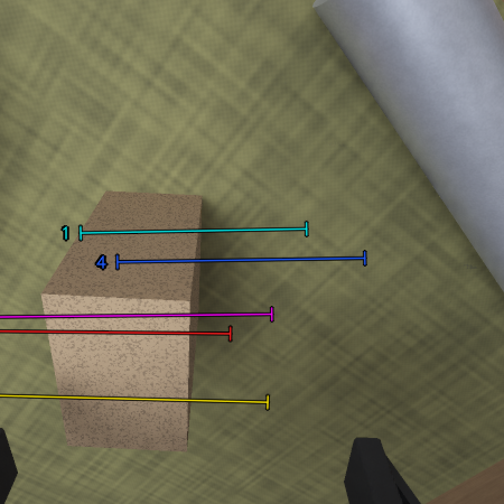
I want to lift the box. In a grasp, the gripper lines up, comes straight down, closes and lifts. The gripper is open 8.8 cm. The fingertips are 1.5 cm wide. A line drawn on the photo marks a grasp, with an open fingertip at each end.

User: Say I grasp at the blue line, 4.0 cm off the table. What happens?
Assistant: A finger hits the box on the way in.
